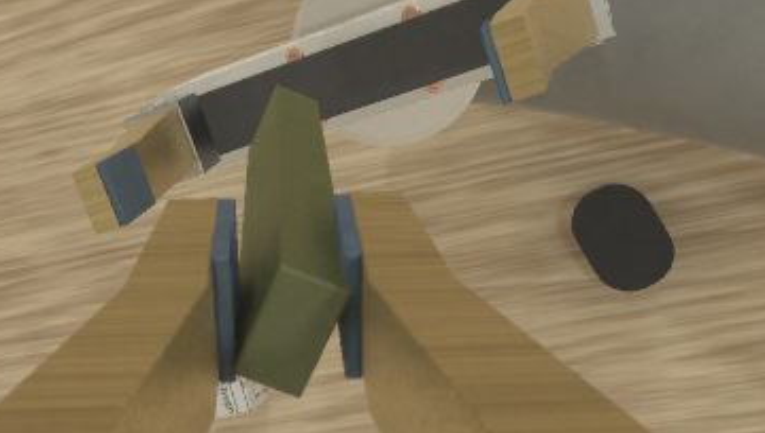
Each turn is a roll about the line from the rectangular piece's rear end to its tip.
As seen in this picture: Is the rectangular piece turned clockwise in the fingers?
Yes
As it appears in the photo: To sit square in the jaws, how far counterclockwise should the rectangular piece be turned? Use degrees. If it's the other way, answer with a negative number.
25
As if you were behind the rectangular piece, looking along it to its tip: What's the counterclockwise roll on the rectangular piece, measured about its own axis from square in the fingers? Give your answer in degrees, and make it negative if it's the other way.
-25
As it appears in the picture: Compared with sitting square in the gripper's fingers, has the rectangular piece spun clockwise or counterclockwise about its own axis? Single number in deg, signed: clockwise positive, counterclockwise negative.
25
